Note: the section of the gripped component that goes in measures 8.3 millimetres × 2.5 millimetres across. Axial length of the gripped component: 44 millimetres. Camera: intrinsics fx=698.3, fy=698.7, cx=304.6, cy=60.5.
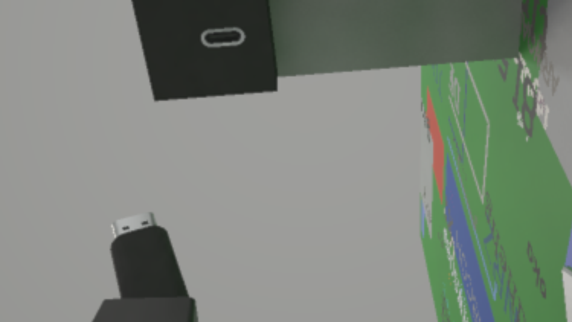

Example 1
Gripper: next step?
Tilt the gripped component's tail end 20 degrees left and 8 degrees farther from the camera, pivoting on its tip. Twist it 4 degrees counterclockwise, as seen from its tail end. Move the gripped component 8.8 mm right and 23.3 mm closer to the camera. Then slide it straight in.

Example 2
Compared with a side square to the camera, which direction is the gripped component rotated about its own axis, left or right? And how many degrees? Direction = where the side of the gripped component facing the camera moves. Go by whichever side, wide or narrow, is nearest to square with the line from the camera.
4 degrees right

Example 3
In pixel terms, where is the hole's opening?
[222, 37]

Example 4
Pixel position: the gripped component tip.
[133, 220]

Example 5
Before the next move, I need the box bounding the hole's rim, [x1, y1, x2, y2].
[204, 30, 241, 43]

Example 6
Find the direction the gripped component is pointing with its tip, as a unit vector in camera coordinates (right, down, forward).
[-0.37, -0.43, 0.82]

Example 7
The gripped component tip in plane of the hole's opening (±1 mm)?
No

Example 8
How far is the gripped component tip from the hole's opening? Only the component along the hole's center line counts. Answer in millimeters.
41.4 mm

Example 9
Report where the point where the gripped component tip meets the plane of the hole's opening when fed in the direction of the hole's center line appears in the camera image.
[167, 107]
